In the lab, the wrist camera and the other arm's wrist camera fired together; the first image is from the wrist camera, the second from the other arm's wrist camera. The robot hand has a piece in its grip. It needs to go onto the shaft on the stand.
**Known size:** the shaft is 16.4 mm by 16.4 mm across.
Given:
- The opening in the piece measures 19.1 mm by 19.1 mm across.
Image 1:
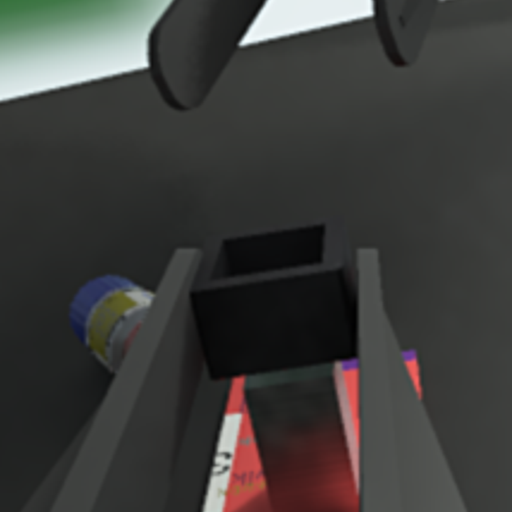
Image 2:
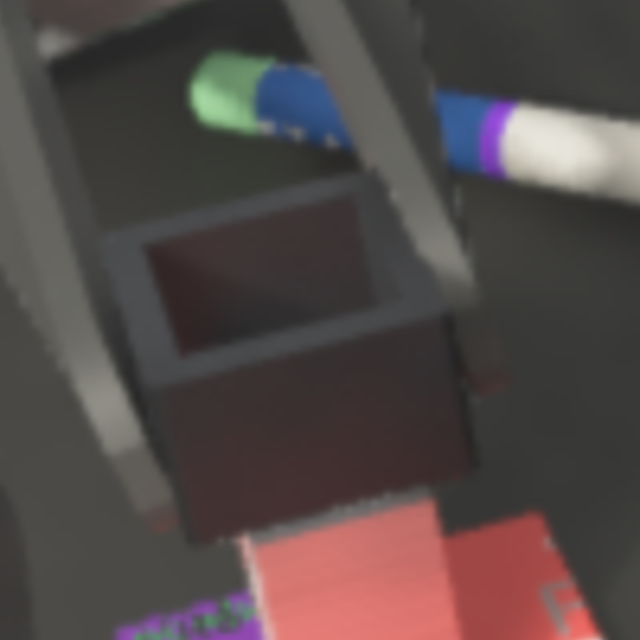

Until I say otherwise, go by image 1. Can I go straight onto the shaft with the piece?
Yes. It's lined up and straight, so guide it straight on.
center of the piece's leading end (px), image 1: (289, 337)
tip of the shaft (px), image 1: (290, 360)
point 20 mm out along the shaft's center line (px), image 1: (268, 261)
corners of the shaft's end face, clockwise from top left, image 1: (250, 347), (335, 333), (334, 375), (242, 389)
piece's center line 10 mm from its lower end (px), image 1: (278, 287)
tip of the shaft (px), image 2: (323, 473)
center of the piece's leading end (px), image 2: (306, 432)
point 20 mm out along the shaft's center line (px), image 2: (282, 288)
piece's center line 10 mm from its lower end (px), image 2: (285, 339)
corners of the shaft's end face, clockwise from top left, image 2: (217, 447), (390, 402), (432, 500), (251, 548)
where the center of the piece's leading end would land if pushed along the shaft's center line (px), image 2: (316, 474)
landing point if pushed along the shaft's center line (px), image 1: (294, 360)
